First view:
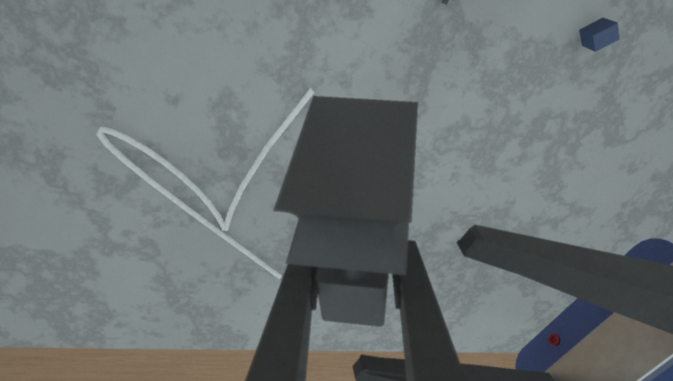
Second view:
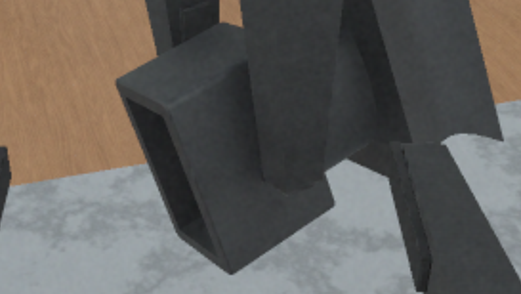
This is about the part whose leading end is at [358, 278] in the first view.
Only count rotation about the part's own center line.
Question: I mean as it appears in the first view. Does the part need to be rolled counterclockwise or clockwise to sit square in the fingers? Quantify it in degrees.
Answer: Counterclockwise, 8 degrees
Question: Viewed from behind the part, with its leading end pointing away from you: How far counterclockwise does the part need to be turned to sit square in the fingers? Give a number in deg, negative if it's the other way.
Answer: 8
